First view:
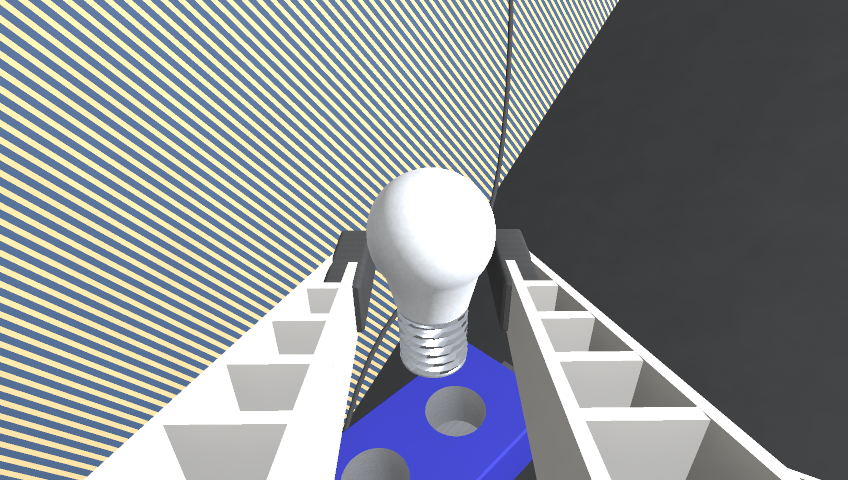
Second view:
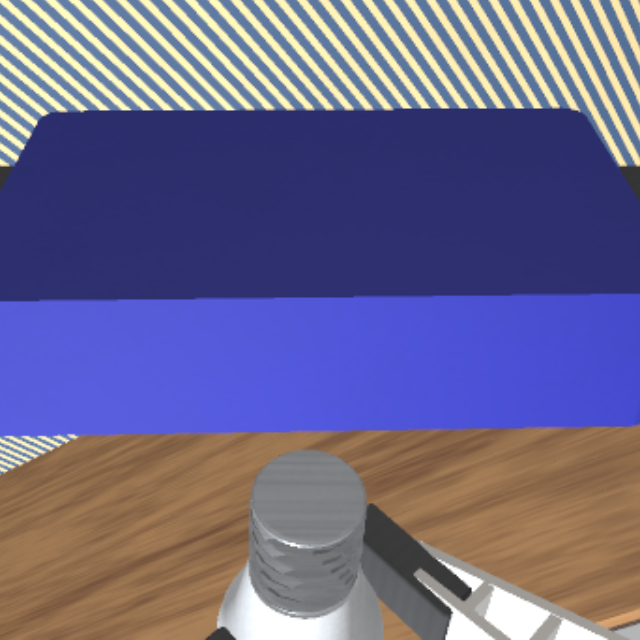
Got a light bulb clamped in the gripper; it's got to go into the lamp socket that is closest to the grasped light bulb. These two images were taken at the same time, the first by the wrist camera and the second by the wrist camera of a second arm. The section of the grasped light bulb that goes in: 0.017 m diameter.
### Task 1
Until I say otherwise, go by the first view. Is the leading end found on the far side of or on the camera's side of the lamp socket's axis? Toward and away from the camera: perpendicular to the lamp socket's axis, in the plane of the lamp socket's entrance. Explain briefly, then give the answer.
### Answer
The first view: leading end at x=433, y=355, lamp socket at x=455, y=409
The second view: leading end at x=308, y=493, lamp socket at x=232, y=314
Let g be the gap along the axis, d the offset away from the first view's camera, and s the offset to the right in the first view
s ≈ -5.2 mm
In the first view it looks 13.0 mm out along the axis: 0.63 g + 0.78 d + 0.02 s = 13.0
In the second view it looks 25.9 mm out along the axis: 0.76 g - 0.52 d + 0.39 s = 25.9
Solving: g = 31.1 mm, d = -8.3 mm
Answer: camera's side
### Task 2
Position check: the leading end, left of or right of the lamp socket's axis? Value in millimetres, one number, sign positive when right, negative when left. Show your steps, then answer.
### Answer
Leading end at x=433, y=355, lamp socket at x=455, y=409
Gap along the axis ≈ 31.2 mm
Pushed straight in, it lands at x=438, y=434
Its miss has a component of 17.7 px left
Scale that way ≈ 3.4 px/mm
Offset = 17.7 / 3.4 = 5.2 mm
Answer: -5.2
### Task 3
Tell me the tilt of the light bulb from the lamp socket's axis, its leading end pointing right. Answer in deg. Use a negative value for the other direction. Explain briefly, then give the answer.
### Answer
Leading end at x=433, y=355
30 mm back along its center line: x=431, y=251
If it were straight, that would be at x=427, y=254
The difference has a component of 4.3 px right
At about 4.61 px/mm, that's 4.3 / 4.61 = 0.9 mm
Its tail end leans asin(0.9 / 30) = 2° that way, so its leading end points left
Answer: -2
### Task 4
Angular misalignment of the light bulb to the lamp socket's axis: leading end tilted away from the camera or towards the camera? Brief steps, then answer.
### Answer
Leading end at x=433, y=355
30 mm back along its center line: x=431, y=251
If it were straight, that would be at x=427, y=254
The difference has a component of 2.1 px away from the camera
At about 2.47 px/mm, that's 2.1 / 2.47 = 0.9 mm
Its tail end leans asin(0.9 / 30) = 2° that way, so its leading end points towards the camera
Answer: towards
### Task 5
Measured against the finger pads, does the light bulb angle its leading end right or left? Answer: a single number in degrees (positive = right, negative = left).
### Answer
+1
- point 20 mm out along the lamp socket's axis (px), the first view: x=453, y=362
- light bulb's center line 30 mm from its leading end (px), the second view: x=301, y=614
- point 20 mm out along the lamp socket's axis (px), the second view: x=239, y=426
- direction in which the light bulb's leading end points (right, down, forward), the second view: [0.05, -0.84, -0.55]
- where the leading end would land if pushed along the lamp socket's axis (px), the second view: x=308, y=325
